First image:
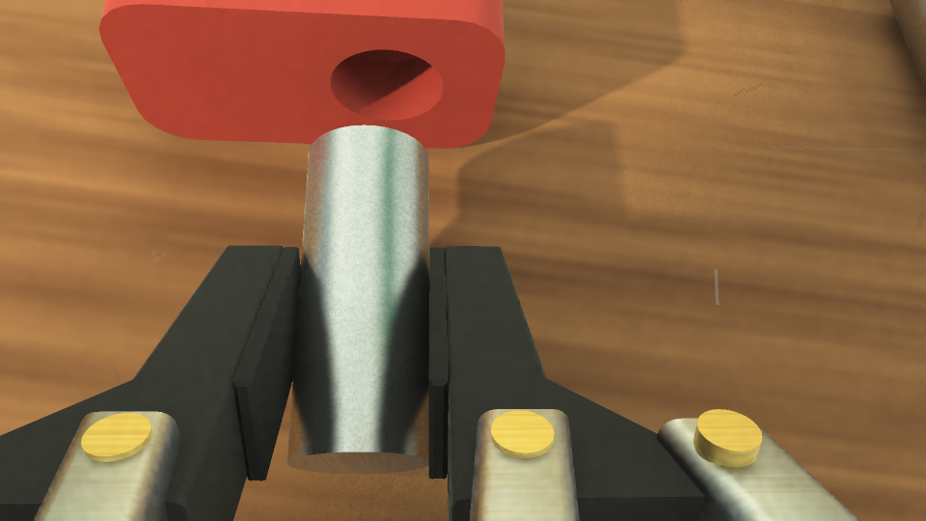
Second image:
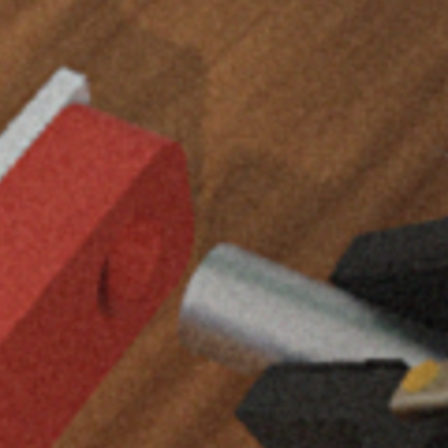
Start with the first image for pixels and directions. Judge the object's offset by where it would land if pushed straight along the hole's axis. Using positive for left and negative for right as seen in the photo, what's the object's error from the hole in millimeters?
+2.0 mm
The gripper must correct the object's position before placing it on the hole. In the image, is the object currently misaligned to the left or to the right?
To the left
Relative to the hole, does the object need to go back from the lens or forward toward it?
Back from the lens, 3.8 mm.
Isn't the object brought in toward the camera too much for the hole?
Yes
